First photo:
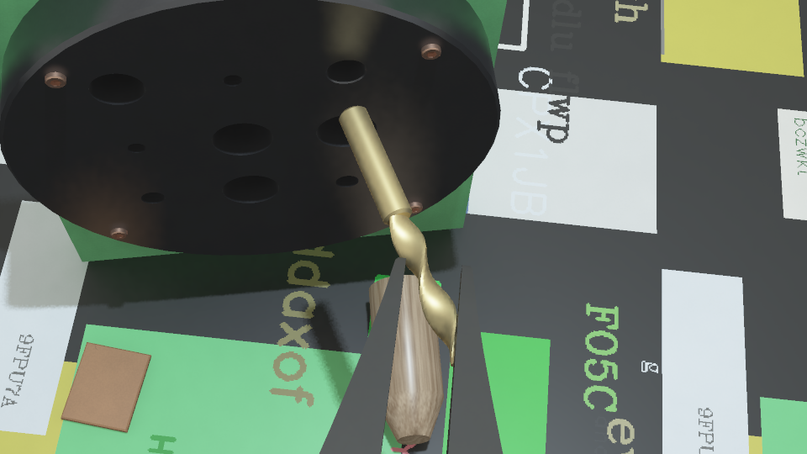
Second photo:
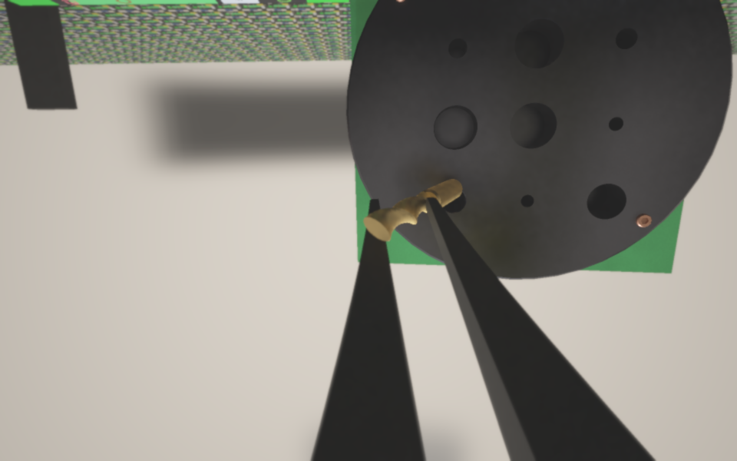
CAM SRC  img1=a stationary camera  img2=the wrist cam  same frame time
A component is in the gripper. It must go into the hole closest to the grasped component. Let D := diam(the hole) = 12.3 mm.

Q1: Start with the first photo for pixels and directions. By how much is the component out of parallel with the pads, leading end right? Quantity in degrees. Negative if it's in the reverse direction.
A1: -28

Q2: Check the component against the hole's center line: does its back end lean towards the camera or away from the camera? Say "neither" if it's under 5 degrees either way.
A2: neither

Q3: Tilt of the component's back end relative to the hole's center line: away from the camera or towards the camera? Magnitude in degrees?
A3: Away, 1 degree

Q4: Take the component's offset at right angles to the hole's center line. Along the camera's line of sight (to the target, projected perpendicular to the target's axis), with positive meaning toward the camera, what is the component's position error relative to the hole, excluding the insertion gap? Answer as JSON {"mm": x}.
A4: {"mm": -7.5}

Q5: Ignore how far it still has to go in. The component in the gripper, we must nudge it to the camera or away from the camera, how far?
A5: To the camera, 7.5 mm.
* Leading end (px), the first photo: [351, 113]
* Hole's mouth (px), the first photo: [346, 72]
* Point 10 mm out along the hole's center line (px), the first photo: [349, 98]
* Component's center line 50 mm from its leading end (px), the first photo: [410, 245]
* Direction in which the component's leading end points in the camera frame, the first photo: [-0.37, -0.84, 0.40]
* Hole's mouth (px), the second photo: [453, 200]
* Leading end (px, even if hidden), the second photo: [452, 188]
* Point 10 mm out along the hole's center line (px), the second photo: [453, 203]
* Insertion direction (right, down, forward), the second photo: [0.17, -0.24, 0.96]
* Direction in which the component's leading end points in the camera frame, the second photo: [0.42, -0.22, 0.88]
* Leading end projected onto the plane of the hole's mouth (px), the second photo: [452, 185]
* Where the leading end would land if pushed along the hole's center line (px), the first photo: [348, 85]
